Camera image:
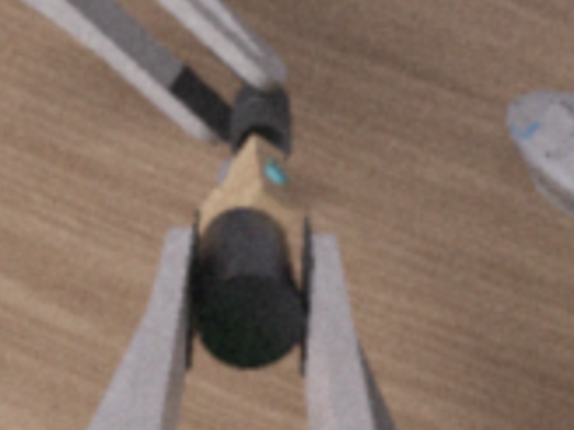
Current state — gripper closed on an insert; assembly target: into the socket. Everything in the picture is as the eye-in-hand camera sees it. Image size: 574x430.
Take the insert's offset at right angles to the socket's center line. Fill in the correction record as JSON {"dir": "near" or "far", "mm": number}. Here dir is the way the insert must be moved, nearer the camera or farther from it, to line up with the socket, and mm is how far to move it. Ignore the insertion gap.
{"dir": "near", "mm": 4.4}

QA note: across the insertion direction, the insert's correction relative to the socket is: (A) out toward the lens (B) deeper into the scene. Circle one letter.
A

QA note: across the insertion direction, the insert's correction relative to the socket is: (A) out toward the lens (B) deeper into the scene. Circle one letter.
A

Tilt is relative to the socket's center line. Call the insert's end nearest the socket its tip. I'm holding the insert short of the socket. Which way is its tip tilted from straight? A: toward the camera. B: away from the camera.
B

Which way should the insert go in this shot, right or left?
It should go right.

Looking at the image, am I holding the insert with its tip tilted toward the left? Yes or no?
Yes
